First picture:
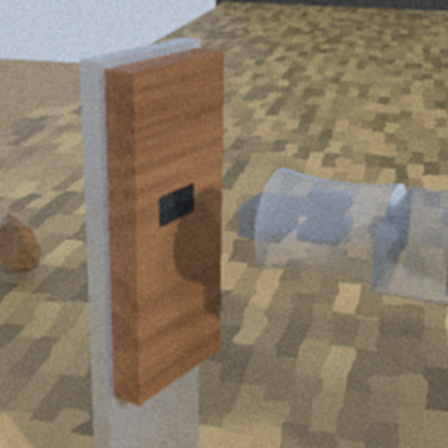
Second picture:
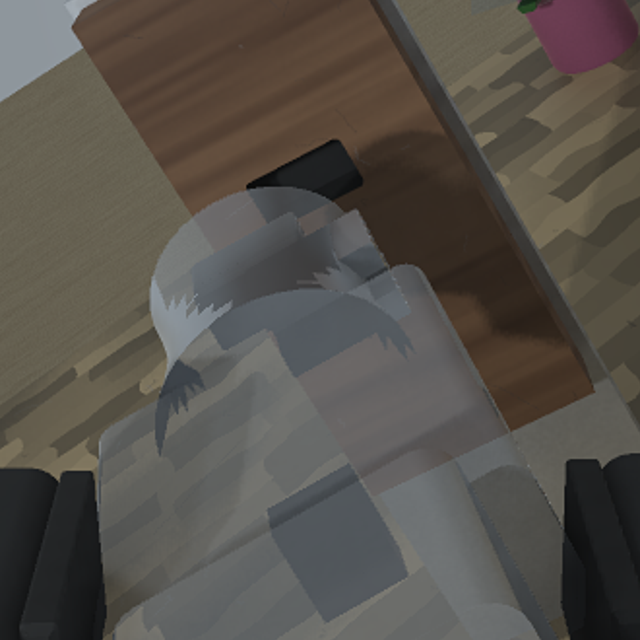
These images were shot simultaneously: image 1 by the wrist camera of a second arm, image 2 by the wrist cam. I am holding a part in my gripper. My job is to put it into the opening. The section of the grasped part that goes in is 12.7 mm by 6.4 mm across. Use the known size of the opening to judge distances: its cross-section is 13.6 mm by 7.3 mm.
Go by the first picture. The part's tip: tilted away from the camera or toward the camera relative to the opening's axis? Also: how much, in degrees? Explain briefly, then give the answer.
Tip at (248, 213)
30 mm back along its center line: (390, 235)
If it were straight, that would be at (381, 244)
The difference has a component of 8.6 px away from the camera
At about 1.84 px/mm, that's 8.6 / 1.84 = 4.7 mm
Its tail end leans asin(4.7 / 30) = 9° that way, so its tip points toward the camera
=> toward, 9°
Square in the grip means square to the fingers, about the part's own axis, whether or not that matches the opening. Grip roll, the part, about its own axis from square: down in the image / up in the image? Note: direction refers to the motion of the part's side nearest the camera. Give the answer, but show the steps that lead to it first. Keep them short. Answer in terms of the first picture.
Across its tip, its midline runs from (248, 227) to (249, 199)
Square in the fingers, that would run from (245, 228) to (251, 199)
So it's rolled about 26° down in the image
=> down
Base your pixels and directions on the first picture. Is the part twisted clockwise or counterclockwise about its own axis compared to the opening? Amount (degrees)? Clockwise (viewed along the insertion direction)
clockwise, 2°
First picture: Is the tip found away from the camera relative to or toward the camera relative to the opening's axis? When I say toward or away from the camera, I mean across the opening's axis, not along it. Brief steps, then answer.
The first picture: tip at (248, 213), opening at (176, 204)
The second picture: tip at (254, 260), opening at (304, 184)
Let g be the gap along the axis, d the offset away from the first picture's camera, and s the offset downward in the first picture
s ≈ -1.6 mm
In the first picture it looks 14.9 mm out along the axis: 0.83 g + 0.55 d = 14.9
In the second picture it looks -5.3 mm across the axis (right is positive): 0.99 d + 0.14 s = -5.3
Solving: g = 21.3 mm, d = -5.1 mm
=> toward
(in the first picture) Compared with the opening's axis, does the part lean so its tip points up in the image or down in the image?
down
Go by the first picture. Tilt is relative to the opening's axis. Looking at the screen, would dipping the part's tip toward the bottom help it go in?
No
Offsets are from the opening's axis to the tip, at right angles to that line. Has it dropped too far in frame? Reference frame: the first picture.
No
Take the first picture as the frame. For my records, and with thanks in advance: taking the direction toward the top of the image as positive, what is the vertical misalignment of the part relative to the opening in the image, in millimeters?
+1.6 mm
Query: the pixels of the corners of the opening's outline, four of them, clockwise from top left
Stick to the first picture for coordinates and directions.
(158, 197), (194, 181), (194, 211), (158, 228)
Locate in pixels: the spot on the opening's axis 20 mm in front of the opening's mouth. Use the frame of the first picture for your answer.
(252, 222)
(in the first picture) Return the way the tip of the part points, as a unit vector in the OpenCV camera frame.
[-0.92, -0.14, 0.36]
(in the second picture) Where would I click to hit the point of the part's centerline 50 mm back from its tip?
(323, 550)
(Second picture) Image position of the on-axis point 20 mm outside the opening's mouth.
(302, 263)
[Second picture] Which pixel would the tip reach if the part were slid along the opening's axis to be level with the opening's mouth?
(262, 177)
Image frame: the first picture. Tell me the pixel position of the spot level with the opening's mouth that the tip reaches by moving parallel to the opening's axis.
(165, 194)
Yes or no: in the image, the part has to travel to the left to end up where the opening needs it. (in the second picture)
No
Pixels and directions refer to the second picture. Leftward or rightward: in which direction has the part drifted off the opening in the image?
Leftward
